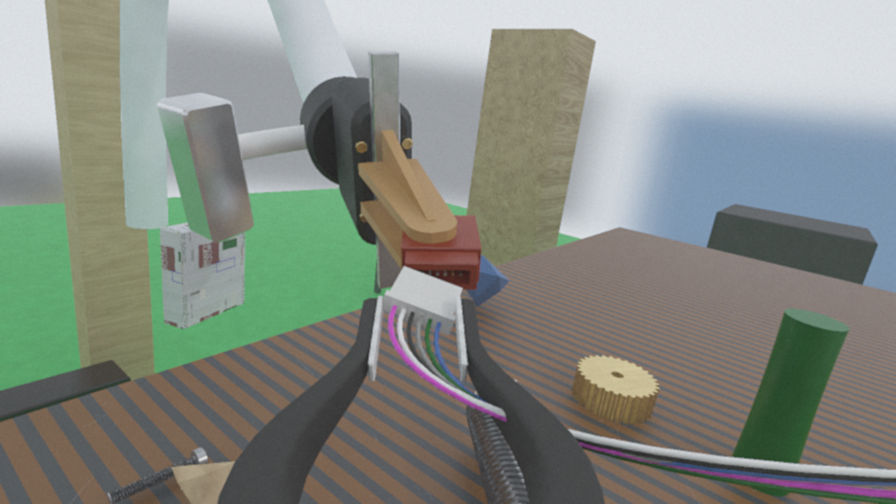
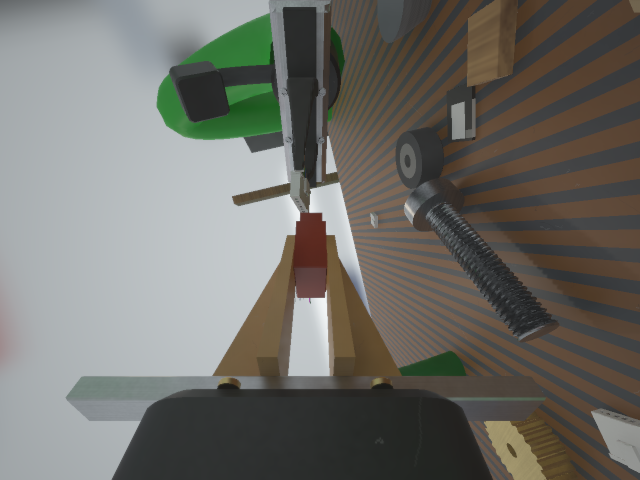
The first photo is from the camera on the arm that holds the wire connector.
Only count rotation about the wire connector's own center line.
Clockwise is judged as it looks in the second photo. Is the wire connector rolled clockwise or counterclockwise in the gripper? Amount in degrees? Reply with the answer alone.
14.3° counterclockwise

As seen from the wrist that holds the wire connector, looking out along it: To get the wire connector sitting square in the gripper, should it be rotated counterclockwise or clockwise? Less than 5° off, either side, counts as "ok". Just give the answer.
counterclockwise
